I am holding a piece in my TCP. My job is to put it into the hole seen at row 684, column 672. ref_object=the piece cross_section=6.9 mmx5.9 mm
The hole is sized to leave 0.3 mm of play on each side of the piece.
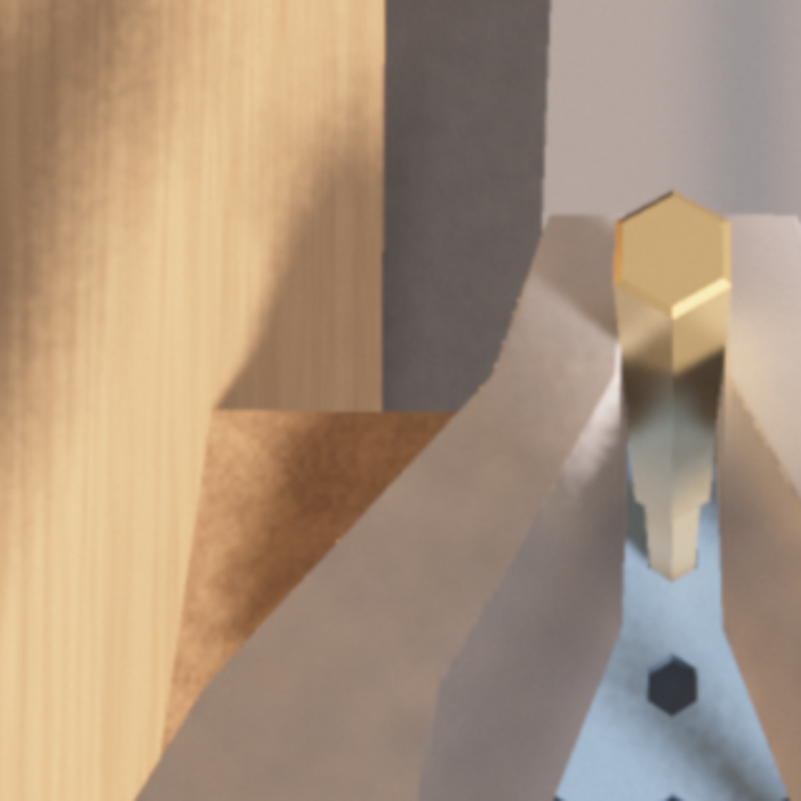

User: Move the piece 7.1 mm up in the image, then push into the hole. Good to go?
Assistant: No. That move goes the wrong way. Shift the piece 7.1 mm down in the image. Then guide it straight in.
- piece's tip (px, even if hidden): [672, 479]
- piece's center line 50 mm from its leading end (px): [672, 279]
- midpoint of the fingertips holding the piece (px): [672, 335]
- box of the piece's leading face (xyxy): [640, 443, 703, 514]

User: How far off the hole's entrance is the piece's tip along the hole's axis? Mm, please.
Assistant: Can't tell exactly from nearly end-on: roughly 70 to 93 mm. A look from the side would settle it.
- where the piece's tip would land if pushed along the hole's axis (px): [672, 624]
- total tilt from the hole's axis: 0°
